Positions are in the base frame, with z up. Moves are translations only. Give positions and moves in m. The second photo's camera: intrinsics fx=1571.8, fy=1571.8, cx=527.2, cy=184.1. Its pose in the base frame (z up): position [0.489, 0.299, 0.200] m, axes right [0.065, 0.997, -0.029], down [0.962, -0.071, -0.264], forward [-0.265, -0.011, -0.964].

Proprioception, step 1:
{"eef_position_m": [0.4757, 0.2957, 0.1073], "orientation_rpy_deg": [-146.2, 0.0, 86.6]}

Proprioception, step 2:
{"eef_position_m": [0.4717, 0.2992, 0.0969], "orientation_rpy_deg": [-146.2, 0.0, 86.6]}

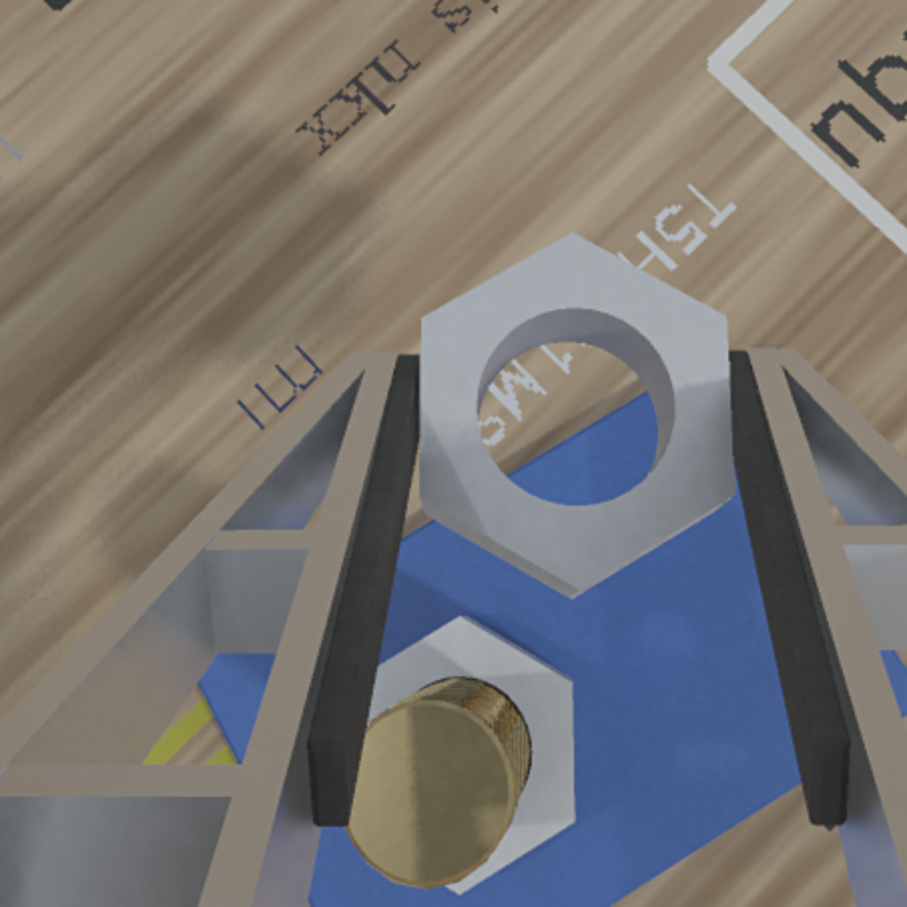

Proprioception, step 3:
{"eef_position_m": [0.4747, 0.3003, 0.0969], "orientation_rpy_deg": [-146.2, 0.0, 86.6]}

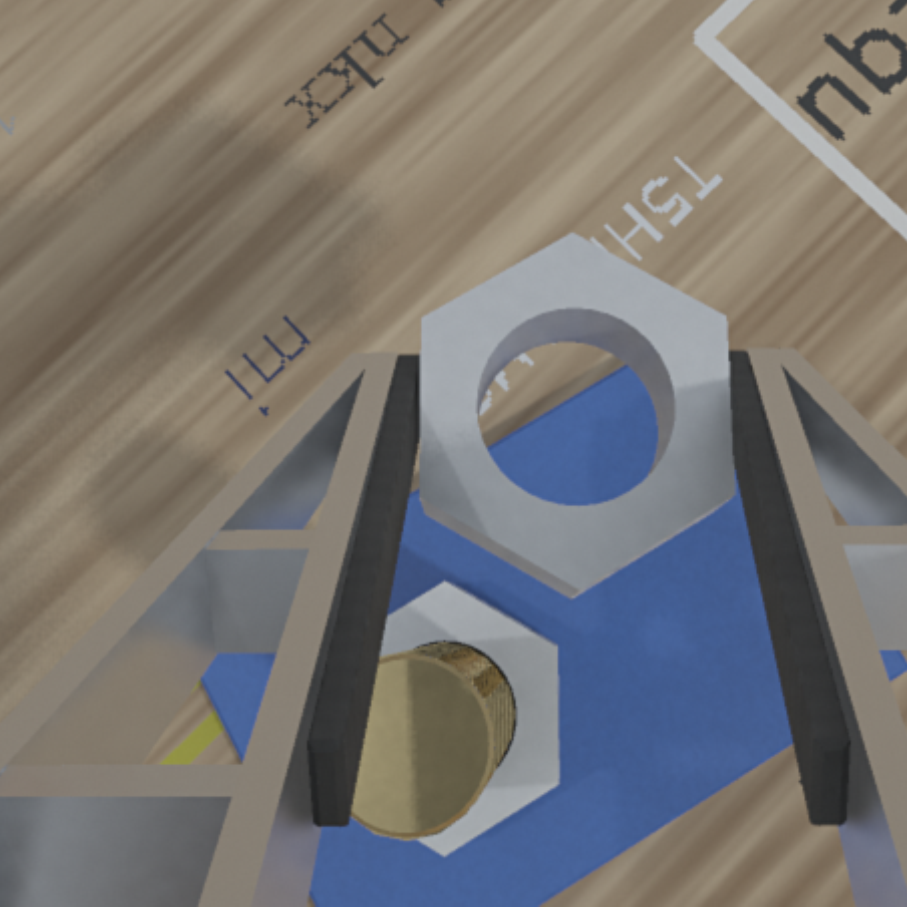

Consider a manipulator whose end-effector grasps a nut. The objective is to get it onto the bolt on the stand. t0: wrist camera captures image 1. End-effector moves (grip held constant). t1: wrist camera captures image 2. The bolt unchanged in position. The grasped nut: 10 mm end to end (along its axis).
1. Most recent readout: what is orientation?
[-146.2, 0.0, 86.6]

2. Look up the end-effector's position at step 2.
[0.4717, 0.2992, 0.0969]

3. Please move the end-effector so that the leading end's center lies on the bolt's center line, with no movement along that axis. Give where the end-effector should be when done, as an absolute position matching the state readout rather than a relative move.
[0.4943, 0.2882, 0.0969]
